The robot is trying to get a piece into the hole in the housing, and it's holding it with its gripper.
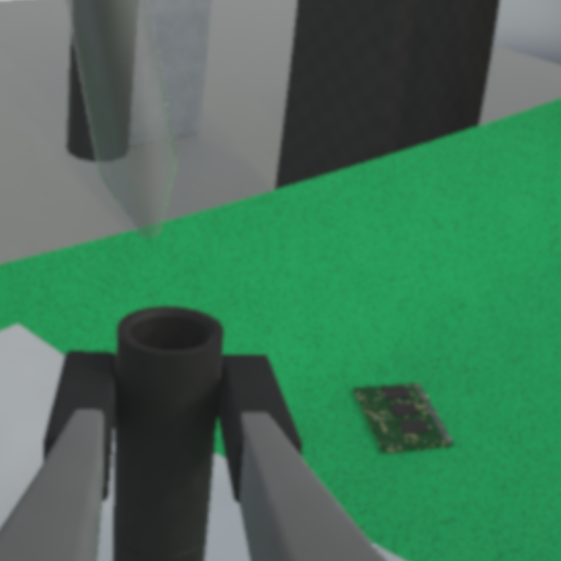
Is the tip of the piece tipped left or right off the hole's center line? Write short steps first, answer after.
Tip at (150, 234)
20 mm back along its center line: (124, 91)
If it were straight, that would be at (155, 90)
The difference has a component of 31.5 px left
At about 7.64 px/mm, that's 31.5 / 7.64 = 4.1 mm
Its tail end leans asin(4.1 / 20) = 12° that way, so its tip points right
=> Right
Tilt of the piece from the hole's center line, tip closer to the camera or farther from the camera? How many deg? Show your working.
If it were straight, the piece would be seen about 69° from end-on
It's seen about 73° from end-on
Its tail end leans 73 - 69 = 4° farther from the camera, so its tip points closer to the camera
=> 4° closer
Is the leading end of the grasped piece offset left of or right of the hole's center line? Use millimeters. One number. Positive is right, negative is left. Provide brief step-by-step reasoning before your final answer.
Tip at (150, 234), hole at (170, 328)
Gap along the axis ≈ 26.3 mm
Pushed straight in, it lands at (145, 398)
Its miss has a component of 22.2 px left
Scale that way ≈ 6.3 px/mm
Offset = 22.2 / 6.3 = 3.5 mm
=> -3.5
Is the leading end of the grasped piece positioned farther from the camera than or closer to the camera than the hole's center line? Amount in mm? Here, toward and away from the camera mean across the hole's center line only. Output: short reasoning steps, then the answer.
Tip at (150, 234), hole at (170, 328)
Gap along the axis ≈ 26.3 mm
Pushed straight in, it lands at (145, 398)
Its miss has a component of 70.5 px closer to the camera
Scale that way ≈ 3.02 px/mm
Offset = 70.5 / 3.02 = 23.3 mm
=> 23.3 mm closer
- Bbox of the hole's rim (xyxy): [130, 311, 210, 347]
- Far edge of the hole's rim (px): (170, 311)
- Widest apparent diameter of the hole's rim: 80 px
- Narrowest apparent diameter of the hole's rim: 36 px
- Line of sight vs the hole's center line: 63°
